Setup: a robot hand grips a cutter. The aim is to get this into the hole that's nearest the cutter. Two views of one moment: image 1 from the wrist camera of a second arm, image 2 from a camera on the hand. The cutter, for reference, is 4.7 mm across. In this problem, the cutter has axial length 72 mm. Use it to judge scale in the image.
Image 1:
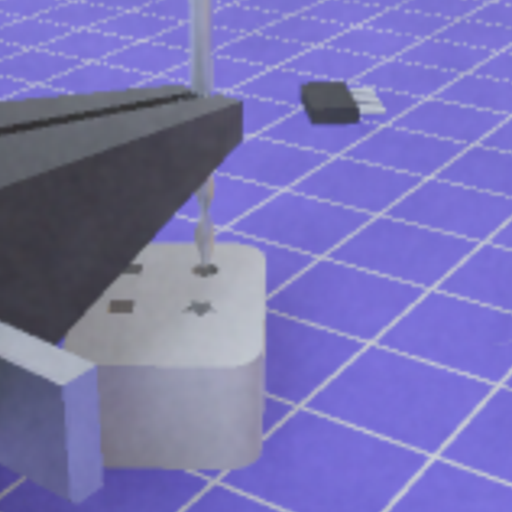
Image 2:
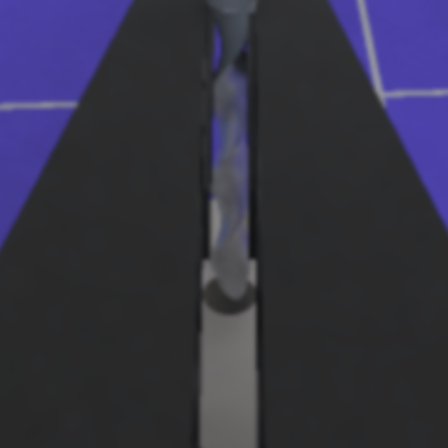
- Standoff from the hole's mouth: 2 mm
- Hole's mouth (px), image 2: (229, 294)
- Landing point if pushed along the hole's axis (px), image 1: (205, 270)
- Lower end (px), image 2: (229, 284)
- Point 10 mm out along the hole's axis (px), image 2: (230, 231)
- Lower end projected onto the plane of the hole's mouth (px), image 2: (229, 294)
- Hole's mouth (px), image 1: (205, 270)
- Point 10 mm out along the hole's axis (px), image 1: (204, 228)
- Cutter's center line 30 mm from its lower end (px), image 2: (230, 76)
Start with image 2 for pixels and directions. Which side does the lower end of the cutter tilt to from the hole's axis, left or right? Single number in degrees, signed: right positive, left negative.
0
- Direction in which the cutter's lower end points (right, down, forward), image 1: [0.02, 0.92, 0.38]
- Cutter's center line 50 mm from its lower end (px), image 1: (201, 42)
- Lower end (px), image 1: (205, 263)
